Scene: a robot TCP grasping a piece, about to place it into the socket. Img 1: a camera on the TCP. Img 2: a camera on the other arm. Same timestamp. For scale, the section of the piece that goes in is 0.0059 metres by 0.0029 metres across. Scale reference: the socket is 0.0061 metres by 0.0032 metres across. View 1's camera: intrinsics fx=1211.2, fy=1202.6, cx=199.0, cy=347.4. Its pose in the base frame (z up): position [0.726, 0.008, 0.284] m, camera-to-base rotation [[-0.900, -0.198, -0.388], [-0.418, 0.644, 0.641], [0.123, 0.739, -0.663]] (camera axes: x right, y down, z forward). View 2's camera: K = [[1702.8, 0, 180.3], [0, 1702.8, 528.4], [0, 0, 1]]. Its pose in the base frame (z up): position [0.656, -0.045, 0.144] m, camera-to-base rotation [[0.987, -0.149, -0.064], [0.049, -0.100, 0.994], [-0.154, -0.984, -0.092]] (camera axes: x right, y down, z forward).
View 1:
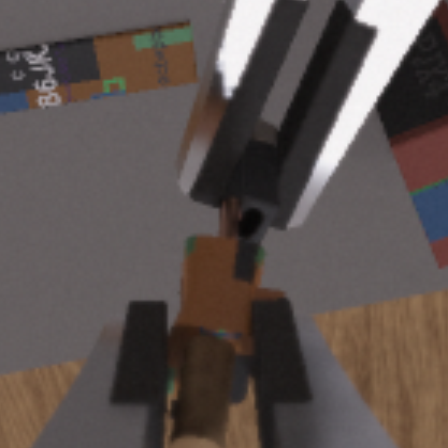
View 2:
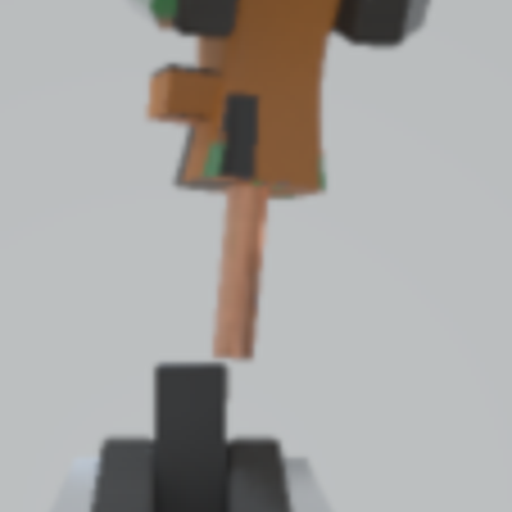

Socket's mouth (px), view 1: (249, 224)
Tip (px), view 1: (230, 211)
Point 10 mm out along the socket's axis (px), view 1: (250, 265)
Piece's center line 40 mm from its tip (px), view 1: (204, 390)
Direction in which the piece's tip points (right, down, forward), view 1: [0.10, -0.68, 0.73]
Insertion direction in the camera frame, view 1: [0.02, -0.70, 0.71]
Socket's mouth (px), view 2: (191, 362)
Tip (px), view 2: (232, 358)
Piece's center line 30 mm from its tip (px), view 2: (263, 28)
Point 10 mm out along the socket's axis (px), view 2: (191, 253)
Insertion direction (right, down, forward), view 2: [0.00, 0.99, 0.10]
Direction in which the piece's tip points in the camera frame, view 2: [-0.09, 0.99, 0.09]
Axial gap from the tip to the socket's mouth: 0.3 mm
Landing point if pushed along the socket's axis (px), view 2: (232, 362)
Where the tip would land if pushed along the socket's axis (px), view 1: (230, 210)

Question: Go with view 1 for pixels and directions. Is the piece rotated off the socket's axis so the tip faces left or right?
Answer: Right

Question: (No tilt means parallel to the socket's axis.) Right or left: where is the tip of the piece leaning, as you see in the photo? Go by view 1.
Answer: right

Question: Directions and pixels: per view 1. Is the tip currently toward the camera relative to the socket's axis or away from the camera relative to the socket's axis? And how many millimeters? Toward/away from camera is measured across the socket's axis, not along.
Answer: Toward, 2.8 mm

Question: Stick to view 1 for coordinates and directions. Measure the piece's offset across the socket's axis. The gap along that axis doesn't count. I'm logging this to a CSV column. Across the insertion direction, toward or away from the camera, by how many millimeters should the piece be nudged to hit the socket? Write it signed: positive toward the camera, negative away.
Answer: -2.8

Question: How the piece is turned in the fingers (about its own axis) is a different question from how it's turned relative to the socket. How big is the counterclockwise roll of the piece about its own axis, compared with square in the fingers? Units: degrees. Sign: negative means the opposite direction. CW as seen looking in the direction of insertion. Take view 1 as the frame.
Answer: -7

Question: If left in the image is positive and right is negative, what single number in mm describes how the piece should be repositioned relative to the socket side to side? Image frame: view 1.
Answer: -2.9 mm

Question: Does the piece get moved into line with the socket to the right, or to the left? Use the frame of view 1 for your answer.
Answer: right

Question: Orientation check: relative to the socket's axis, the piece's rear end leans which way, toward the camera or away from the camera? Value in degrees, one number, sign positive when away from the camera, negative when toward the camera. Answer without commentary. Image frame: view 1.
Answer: -2
